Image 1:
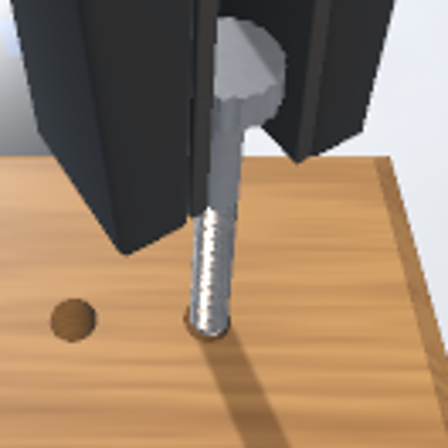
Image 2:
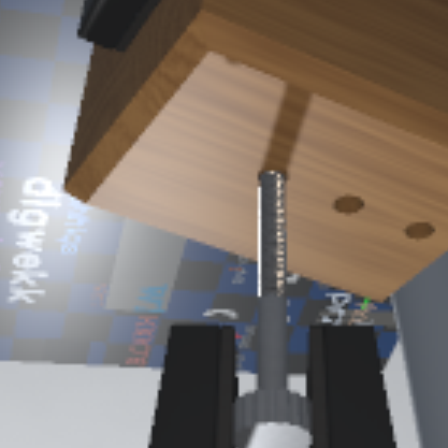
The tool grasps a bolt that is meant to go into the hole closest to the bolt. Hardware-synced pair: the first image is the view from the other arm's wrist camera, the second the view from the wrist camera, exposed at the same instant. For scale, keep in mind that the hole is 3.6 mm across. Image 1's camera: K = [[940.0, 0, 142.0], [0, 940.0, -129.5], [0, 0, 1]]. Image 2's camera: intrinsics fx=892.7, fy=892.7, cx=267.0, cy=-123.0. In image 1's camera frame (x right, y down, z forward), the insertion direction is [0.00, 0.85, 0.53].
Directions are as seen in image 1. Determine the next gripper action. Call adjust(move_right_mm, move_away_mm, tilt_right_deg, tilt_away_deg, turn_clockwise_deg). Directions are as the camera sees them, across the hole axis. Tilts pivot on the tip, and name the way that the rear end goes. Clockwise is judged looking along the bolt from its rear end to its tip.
adjust(-0.1, -0.1, 0, 0, 0)
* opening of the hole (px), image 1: (207, 320)
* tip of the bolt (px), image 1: (208, 318)
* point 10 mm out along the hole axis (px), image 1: (212, 234)
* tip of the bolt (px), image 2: (272, 178)
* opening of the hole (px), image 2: (273, 176)
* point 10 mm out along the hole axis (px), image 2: (273, 260)
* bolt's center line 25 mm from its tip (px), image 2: (272, 419)
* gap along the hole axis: 0 mm
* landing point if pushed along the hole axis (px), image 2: (272, 176)
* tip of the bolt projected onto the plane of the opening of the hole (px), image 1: (208, 319)
